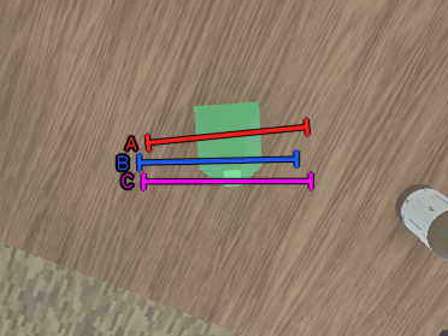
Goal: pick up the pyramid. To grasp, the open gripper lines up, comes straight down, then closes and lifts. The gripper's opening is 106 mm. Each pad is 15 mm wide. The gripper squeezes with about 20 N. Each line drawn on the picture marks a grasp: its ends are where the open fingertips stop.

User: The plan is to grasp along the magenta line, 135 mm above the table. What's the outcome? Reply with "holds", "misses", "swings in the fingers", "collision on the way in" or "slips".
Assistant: holds
